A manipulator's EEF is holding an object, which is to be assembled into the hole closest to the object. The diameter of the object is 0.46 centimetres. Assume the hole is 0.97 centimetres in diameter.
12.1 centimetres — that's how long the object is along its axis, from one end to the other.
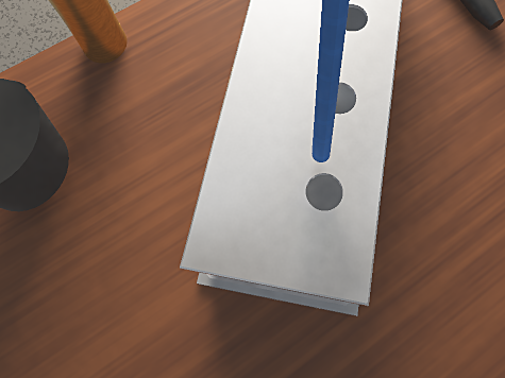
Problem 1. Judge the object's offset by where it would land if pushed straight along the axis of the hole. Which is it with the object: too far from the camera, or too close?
Too far from the camera, 7 mm.
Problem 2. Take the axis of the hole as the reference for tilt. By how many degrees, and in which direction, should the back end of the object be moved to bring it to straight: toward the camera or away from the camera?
6°, toward the camera
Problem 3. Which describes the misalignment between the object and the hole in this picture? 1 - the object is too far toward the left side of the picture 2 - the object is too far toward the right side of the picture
1
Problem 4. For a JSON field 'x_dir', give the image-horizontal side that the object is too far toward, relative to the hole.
left
